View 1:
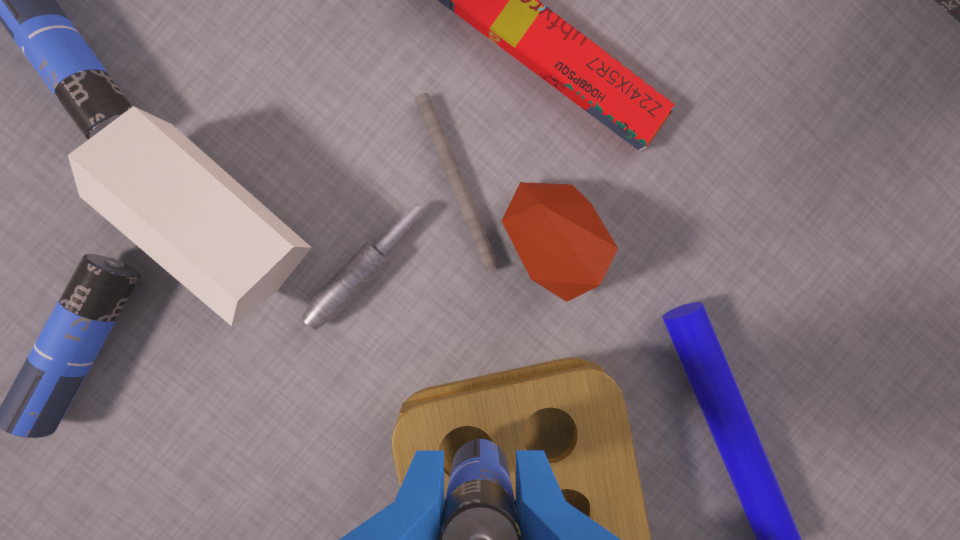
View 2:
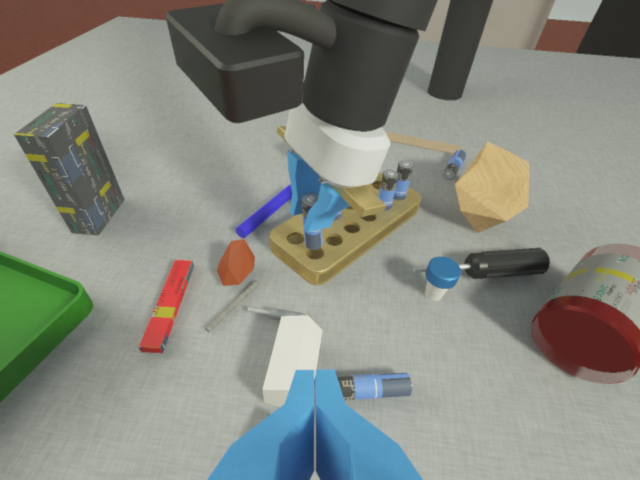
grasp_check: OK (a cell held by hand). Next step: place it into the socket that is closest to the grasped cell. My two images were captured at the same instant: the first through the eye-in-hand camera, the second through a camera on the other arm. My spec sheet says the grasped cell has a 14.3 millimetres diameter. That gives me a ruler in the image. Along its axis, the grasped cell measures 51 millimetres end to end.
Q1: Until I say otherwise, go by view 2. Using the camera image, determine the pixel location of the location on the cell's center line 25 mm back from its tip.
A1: (312, 222)
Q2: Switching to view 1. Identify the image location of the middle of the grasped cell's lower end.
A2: (479, 467)
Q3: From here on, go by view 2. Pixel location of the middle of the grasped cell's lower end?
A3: (313, 243)
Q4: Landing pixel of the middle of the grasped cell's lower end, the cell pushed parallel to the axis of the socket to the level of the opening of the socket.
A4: (313, 250)
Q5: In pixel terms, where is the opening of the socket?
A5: (314, 252)
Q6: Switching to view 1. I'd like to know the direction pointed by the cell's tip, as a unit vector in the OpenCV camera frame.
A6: [0.00, 0.10, 1.00]
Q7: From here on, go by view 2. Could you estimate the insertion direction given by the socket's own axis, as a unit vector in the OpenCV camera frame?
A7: [-0.04, 0.71, 0.71]
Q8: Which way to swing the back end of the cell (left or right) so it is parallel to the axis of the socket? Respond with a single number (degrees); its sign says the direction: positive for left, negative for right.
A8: -4
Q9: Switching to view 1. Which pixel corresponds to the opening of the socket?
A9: (466, 454)
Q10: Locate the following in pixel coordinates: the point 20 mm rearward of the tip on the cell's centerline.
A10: (479, 491)
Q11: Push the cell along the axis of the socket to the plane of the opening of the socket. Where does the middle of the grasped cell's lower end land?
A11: (478, 455)
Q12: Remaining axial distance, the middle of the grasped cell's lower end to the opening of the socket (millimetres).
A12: 8 mm
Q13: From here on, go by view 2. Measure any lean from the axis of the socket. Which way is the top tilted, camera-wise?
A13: Toward the camera.
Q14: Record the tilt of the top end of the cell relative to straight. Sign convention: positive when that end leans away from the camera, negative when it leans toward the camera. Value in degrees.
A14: -7°
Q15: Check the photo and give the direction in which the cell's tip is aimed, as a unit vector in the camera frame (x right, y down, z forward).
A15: [0.03, 0.61, 0.79]
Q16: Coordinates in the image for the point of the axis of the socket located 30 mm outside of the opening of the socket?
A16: (316, 225)
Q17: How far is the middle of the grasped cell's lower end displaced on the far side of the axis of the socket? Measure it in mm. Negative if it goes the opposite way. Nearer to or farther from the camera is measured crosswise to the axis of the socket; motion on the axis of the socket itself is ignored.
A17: +3
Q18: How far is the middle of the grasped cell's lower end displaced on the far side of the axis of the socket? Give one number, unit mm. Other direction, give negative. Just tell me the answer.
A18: +3
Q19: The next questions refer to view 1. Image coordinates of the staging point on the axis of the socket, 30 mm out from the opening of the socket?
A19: (472, 506)
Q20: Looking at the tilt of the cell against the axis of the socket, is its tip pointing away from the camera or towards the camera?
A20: away
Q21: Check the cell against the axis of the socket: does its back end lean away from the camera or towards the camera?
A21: towards
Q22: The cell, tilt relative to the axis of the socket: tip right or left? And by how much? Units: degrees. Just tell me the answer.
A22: 3° right
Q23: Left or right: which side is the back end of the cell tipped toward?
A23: Left
